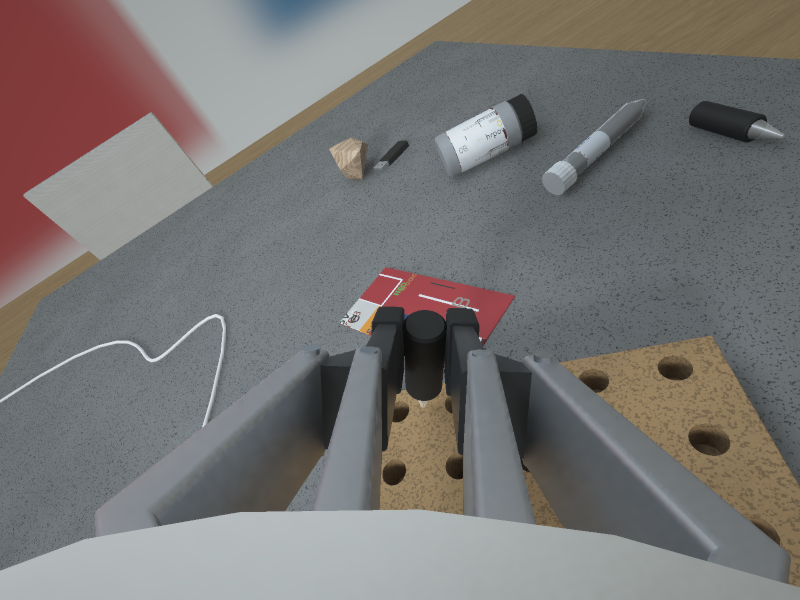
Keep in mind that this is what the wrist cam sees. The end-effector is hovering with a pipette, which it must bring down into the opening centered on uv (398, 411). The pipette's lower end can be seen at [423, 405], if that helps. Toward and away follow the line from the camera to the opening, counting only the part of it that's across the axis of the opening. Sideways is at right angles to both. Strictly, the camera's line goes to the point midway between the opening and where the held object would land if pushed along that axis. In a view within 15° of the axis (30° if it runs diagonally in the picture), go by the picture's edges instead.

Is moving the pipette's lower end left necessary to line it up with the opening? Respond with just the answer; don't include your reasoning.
yes

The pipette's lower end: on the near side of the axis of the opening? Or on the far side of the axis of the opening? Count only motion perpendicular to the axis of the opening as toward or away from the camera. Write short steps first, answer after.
Leading end at [423, 405], opening at [398, 411]
Gap along the axis ≈ 4.1 mm
Pushed straight in, it lands at [426, 409]
Its miss has a component of 16.5 px to the near side
Scale that way ≈ 1.78 px/mm
Offset = 16.5 / 1.78 = 9.3 mm
Answer: near side

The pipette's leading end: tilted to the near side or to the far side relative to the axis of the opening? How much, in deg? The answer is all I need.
13° to the far side

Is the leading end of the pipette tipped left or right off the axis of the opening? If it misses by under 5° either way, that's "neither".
left

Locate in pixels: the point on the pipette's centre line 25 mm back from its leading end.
[423, 373]

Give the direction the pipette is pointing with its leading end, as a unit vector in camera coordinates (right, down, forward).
[0.04, 0.68, 0.73]

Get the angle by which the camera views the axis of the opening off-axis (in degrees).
38
